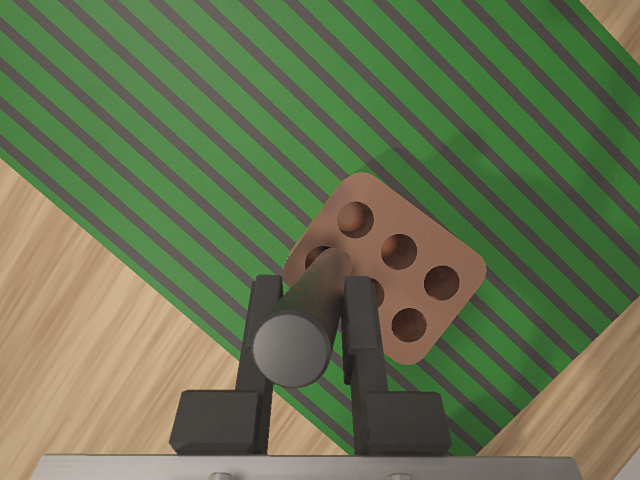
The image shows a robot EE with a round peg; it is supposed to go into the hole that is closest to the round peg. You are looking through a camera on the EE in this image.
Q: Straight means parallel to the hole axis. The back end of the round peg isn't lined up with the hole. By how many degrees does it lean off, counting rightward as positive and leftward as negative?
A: -8°
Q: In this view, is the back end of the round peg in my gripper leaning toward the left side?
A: Yes
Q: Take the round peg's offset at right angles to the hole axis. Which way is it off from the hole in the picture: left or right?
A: Right
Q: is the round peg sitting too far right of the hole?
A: yes
